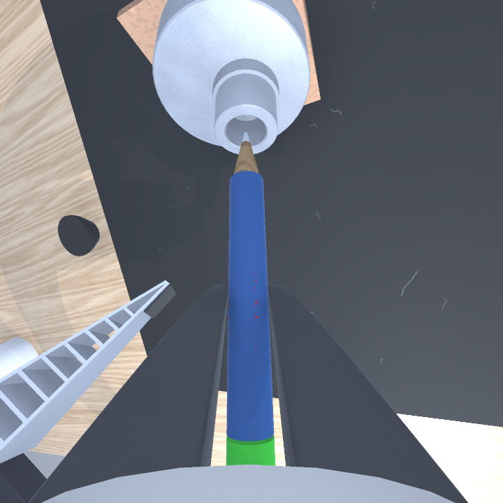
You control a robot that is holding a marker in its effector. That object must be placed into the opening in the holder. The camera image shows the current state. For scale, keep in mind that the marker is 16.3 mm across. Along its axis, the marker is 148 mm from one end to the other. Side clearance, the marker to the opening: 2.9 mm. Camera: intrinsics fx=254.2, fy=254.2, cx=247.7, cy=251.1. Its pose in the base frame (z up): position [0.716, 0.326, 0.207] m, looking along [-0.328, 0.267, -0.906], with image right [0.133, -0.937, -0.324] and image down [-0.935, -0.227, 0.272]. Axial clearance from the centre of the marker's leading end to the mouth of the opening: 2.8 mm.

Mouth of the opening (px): [246, 133]
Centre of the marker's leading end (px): [245, 133]
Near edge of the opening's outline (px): [245, 115]
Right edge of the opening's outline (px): [266, 133]
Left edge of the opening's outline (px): [225, 133]
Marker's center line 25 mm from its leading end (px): [246, 172]
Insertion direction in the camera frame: [-0.01, -0.94, 0.35]
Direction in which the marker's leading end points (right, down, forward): [-0.01, -0.94, 0.35]
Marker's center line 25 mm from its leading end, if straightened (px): [245, 172]
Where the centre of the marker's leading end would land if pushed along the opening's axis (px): [245, 129]
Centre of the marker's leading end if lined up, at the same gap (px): [246, 137]

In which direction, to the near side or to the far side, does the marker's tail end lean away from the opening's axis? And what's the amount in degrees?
0 deg

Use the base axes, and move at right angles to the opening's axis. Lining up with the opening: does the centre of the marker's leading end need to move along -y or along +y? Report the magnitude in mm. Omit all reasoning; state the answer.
0.4 mm +y

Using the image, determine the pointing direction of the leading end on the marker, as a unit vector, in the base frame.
[0.76, 0.32, -0.57]

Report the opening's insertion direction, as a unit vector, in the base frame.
[0.76, 0.31, -0.57]

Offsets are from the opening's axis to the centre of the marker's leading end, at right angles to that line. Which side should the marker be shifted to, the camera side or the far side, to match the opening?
The far side, 2.8 mm.

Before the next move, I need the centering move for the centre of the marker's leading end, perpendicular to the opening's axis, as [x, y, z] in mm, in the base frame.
[-1.8, 0.4, -2.2]
